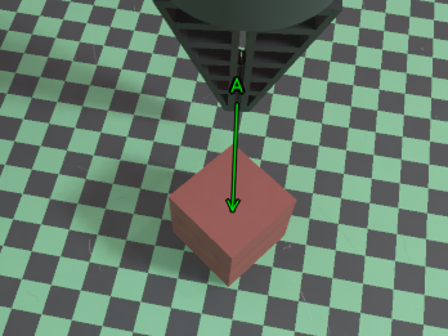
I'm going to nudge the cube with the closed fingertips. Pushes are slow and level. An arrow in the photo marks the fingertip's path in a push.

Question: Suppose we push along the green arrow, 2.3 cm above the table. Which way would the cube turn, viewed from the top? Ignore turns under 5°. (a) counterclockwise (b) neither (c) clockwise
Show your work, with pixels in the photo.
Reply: The push goes from (237, 103) to (232, 210).
In the photo, it goes mostly down.
The center of mass is at (230, 217). Projected to the push's height, it's at (231, 211).
The push's line passes through the center of mass.
Pushing down, through the center of mass, slides it with almost no turn.
Answer: b
